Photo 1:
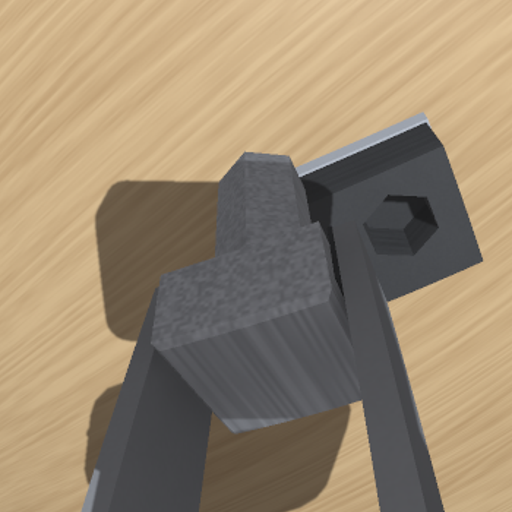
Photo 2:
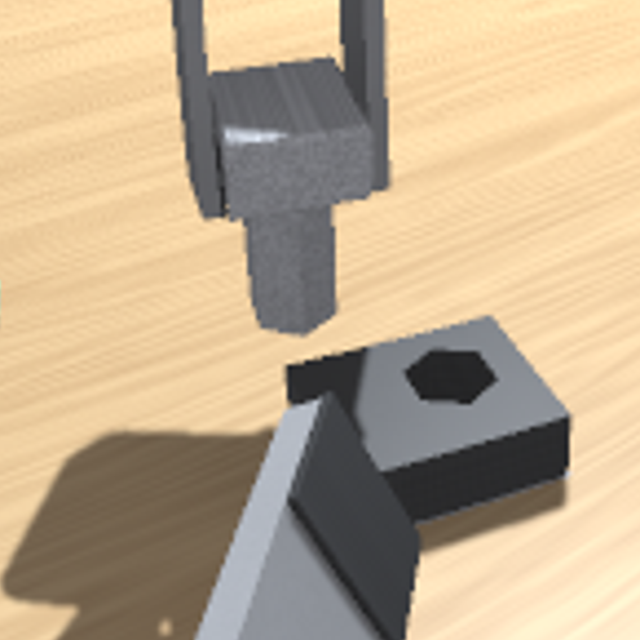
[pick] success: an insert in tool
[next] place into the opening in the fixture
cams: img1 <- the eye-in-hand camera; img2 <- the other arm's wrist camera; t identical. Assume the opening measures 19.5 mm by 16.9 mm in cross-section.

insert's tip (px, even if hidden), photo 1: (262, 183)
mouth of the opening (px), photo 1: (401, 226)
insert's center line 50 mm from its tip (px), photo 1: (274, 363)
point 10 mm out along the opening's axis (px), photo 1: (410, 248)
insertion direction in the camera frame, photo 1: [-0.02, -0.33, 0.94]
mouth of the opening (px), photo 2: (450, 375)
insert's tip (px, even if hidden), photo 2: (293, 310)
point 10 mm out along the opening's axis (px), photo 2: (449, 336)
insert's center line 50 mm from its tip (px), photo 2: (283, 110)
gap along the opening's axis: 4.7 mm
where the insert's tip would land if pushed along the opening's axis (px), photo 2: (295, 328)
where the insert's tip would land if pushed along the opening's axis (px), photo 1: (262, 174)

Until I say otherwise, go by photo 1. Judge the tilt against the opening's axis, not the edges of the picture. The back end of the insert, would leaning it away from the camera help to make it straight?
No

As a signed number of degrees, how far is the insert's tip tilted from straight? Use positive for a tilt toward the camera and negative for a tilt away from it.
+8°

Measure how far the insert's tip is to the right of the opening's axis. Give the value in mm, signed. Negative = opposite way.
-29.6

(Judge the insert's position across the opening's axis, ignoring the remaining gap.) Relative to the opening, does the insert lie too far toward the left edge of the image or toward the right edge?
It lies too far toward the left edge.

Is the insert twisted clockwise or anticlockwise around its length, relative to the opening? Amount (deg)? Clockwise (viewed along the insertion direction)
clockwise, 3 deg

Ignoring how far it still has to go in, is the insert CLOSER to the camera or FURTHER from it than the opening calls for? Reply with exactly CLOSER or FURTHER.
CLOSER

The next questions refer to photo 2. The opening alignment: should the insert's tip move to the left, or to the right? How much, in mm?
right, 31.6 mm

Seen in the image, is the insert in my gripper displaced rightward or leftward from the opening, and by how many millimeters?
Leftward, 31.6 mm

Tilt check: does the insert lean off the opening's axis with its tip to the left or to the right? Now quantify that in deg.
left, 2 deg

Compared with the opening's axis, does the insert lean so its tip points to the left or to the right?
left
